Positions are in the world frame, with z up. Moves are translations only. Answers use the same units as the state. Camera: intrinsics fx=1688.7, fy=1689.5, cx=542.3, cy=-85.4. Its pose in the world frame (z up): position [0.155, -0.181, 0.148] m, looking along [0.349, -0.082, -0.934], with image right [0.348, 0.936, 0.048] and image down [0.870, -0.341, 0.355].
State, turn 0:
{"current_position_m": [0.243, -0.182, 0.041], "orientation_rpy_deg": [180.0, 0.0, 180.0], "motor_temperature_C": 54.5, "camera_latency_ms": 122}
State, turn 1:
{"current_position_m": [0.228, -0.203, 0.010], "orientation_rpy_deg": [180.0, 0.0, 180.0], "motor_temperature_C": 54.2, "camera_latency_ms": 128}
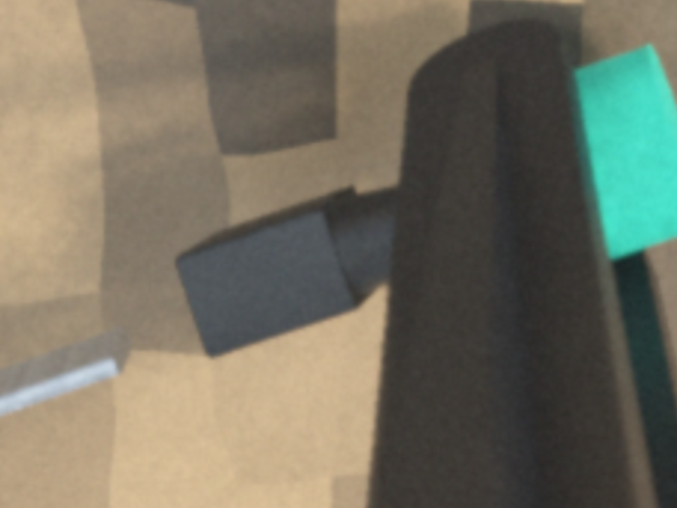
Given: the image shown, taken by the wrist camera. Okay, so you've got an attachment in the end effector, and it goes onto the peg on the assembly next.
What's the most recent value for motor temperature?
54.2 C
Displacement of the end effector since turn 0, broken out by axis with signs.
[-0.015, -0.021, -0.031]
